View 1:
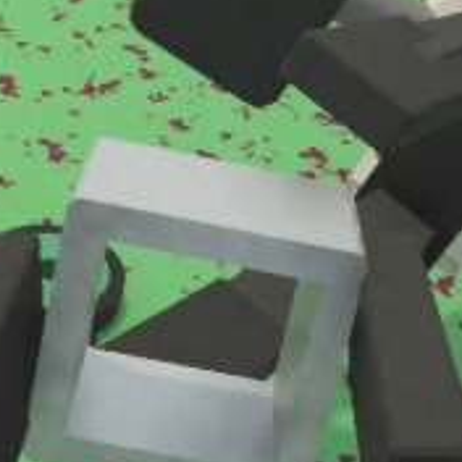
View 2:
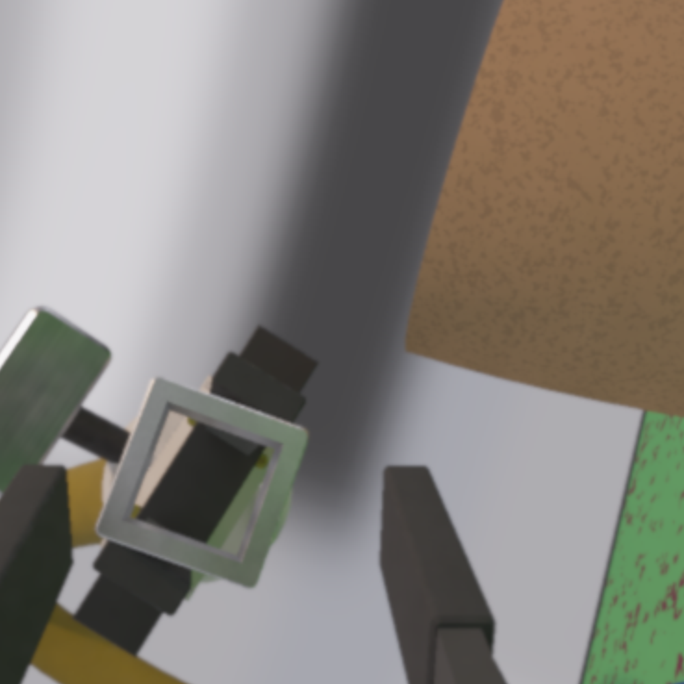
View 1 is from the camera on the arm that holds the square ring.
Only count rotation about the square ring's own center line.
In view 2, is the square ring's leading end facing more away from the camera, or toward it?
Toward
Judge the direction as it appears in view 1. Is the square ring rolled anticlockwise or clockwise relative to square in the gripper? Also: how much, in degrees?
Clockwise, 12°
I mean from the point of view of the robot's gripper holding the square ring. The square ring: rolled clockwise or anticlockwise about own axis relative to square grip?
Clockwise
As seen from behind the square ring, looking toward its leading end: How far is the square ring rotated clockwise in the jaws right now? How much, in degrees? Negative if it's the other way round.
12
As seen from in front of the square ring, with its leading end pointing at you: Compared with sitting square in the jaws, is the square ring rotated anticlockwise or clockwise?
Anticlockwise
